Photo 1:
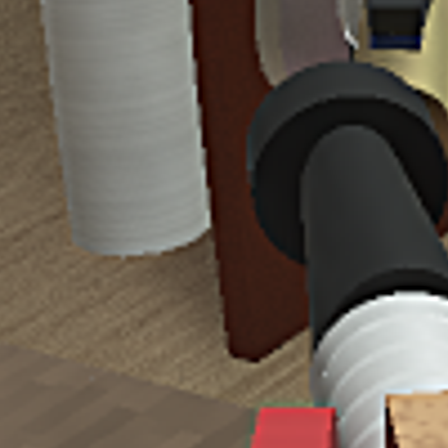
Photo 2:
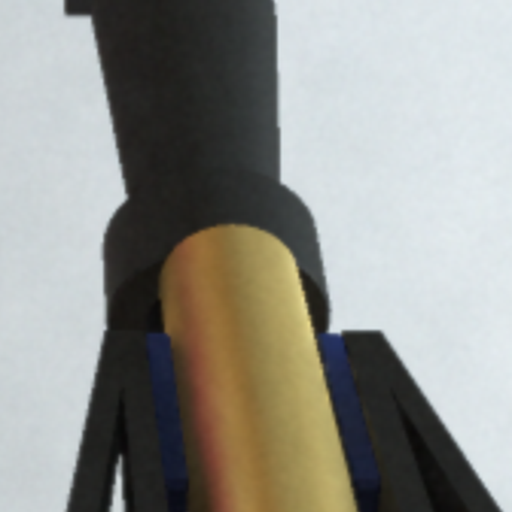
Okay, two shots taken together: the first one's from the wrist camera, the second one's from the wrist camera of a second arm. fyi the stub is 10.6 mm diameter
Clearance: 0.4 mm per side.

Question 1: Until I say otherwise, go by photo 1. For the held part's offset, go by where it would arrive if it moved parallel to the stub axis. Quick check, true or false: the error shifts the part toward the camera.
False

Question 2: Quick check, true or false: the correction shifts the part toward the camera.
True

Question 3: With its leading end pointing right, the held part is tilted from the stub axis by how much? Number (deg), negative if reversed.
-10

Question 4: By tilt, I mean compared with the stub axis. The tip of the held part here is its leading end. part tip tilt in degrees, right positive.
-10

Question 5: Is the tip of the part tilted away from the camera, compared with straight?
Yes

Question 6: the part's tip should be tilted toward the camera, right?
yes
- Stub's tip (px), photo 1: [399, 136]
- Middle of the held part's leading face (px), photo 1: [340, 147]
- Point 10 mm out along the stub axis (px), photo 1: [396, 182]
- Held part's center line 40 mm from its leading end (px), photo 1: [401, 367]
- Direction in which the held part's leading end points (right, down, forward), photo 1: [-0.15, -0.58, 0.80]
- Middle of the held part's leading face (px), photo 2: [218, 324]
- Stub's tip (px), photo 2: [228, 282]
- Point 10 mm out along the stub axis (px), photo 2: [215, 211]
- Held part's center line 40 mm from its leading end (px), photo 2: [184, 22]
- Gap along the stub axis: 2.0 mm
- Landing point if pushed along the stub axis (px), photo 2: [221, 339]
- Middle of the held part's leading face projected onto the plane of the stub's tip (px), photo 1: [341, 138]
